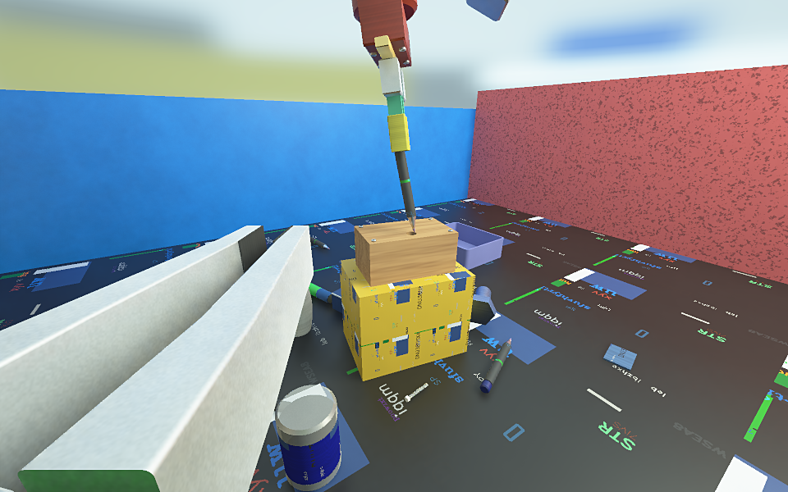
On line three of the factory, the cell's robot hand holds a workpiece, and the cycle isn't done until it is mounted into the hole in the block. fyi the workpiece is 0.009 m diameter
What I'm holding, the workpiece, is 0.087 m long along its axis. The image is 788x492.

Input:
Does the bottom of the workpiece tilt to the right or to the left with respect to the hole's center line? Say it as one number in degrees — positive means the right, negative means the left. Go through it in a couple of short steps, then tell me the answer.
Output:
Bottom at (414, 232)
50 mm back along its center line: (404, 177)
If it were straight, that would be at (416, 177)
The difference has a component of 12.0 px to the left
At about 1.16 px/mm, that's 12.0 / 1.16 = 10.3 mm
Its tail end leans asin(10.3 / 50) = 12° that way, so its bottom points to the right
Answer: 12

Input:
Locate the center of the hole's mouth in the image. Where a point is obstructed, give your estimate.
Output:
(411, 233)

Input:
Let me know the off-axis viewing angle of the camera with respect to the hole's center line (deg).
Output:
71 degrees

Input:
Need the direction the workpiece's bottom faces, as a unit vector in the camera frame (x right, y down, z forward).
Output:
[0.19, 0.93, 0.30]

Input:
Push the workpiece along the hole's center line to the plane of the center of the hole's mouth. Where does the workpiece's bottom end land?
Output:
(414, 233)

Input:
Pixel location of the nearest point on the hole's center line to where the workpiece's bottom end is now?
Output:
(411, 231)

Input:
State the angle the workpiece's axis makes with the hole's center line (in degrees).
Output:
13 degrees
